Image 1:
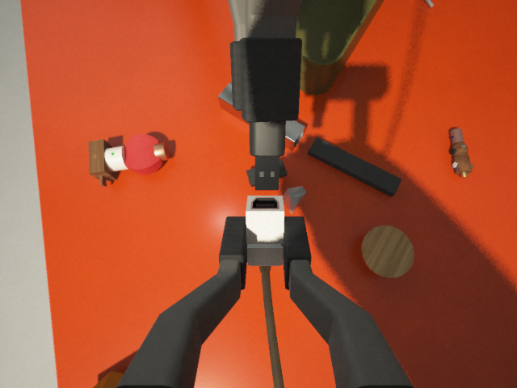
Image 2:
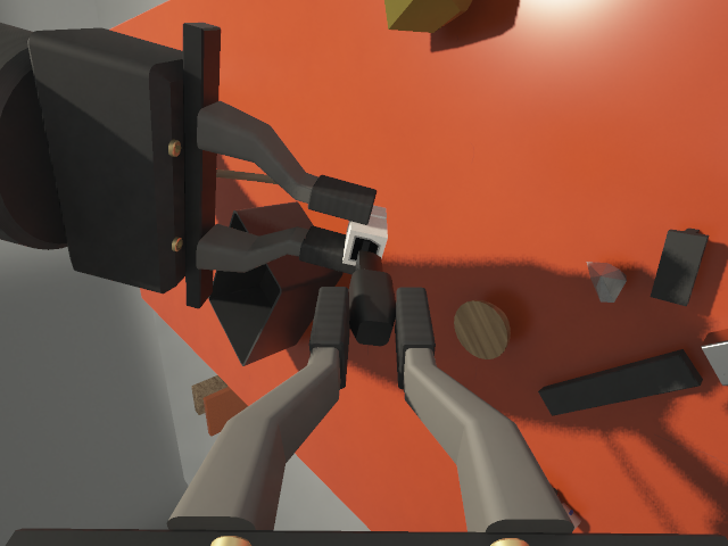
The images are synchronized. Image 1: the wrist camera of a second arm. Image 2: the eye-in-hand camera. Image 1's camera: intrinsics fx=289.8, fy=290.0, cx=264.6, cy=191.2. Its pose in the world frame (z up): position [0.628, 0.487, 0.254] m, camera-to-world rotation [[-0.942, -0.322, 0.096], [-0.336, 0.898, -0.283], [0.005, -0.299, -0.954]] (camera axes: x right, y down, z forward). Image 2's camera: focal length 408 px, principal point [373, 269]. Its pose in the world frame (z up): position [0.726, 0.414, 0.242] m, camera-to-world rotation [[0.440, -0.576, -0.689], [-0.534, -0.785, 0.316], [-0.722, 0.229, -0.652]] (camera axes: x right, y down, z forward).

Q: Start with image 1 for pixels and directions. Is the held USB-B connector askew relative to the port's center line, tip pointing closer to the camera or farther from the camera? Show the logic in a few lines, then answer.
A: If it were straight, the held USB-B connector would be seen about 66° from end-on
It's seen about 70° from end-on
Its tail end leans 70 - 66 = 4° farther from the camera, so its tip points closer to the camera
Answer: Closer
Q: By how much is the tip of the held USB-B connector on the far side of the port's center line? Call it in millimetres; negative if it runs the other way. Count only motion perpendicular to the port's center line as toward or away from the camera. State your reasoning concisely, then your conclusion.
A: Image 1: tip at [266, 186], port at [265, 203]
Image 2: tip at [367, 262], port at [364, 250]
Let g be the gap along the axis, d the offset away from image 1's camera, and s the offset to the right in image 1
s ≈ 0.5 mm
In image 1 it looks 5.6 mm out along the axis: 0.89 g + 0.46 d = 5.6
In image 2 it looks 1.1 mm across the axis (right is positive): 0.98 d - 0.19 s = 1.1
Solving: g = 5.7 mm, d = 1.2 mm
Answer: 1.2
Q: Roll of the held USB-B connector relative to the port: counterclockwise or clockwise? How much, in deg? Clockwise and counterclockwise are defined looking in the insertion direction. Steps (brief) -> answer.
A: Across its tip, its midline runs from [254, 186] to [278, 186]
Matched to the port, that would run from [254, 186] to [278, 187]
So it's rolled about 2° counterclockwise
Answer: Counterclockwise, 2°
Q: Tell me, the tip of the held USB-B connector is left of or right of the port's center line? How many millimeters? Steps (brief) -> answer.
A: Tip at [266, 186], port at [265, 203]
Gap along the axis ≈ 5.7 mm
Pushed straight in, it lands at [266, 201]
Its miss has a component of 1.4 px right
Scale that way ≈ 2.83 px/mm
Offset = 1.4 / 2.83 = 0.5 mm
Answer: Right, 0.5 mm
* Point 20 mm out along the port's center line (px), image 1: [265, 147]
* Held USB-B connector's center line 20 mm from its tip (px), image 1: [267, 128]
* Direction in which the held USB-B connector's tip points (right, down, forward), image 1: [-0.01, 0.93, 0.36]
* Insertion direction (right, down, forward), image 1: [0.00, 0.91, 0.42]
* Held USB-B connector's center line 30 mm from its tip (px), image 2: [373, 327]
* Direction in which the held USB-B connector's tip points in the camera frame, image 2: [-0.06, -0.57, 0.82]
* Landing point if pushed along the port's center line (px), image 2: [368, 252]
